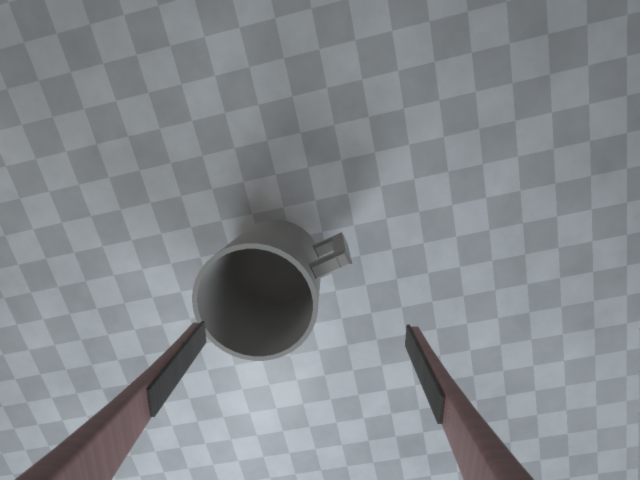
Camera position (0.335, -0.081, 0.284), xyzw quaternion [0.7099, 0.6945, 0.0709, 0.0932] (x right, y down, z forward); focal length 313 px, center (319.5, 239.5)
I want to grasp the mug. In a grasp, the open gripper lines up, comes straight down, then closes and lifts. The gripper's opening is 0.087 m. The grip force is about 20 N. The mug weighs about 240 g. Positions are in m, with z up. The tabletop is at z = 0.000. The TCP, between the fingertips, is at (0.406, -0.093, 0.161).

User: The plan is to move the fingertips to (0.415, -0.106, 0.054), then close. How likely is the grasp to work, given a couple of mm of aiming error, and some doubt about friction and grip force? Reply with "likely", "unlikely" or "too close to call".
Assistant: likely
